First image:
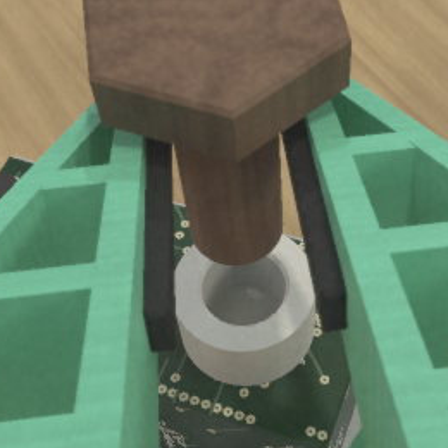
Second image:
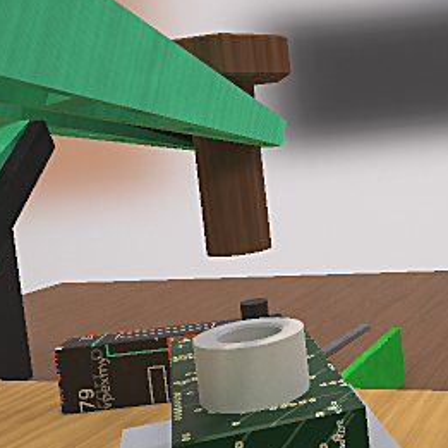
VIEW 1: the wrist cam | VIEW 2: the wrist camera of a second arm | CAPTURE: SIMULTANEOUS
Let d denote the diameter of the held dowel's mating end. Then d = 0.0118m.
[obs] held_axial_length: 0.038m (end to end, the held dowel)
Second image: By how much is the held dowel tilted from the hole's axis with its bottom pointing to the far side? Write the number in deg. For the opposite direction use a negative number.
0
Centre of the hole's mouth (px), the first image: (243, 285)
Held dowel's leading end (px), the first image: (236, 225)
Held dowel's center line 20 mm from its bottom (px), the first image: (225, 125)
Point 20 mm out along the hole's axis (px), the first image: (234, 205)
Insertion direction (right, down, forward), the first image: [0.03, 0.57, 0.82]
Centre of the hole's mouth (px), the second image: (248, 332)
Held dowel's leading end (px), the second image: (239, 250)
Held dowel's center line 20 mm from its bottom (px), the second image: (227, 142)
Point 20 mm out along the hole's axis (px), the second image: (236, 225)
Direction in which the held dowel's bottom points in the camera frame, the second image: [0.10, 0.99, 0.07]
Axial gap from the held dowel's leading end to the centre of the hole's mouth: 15.4 mm
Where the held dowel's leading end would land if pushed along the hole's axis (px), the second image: (249, 332)
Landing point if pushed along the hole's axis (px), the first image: (243, 285)
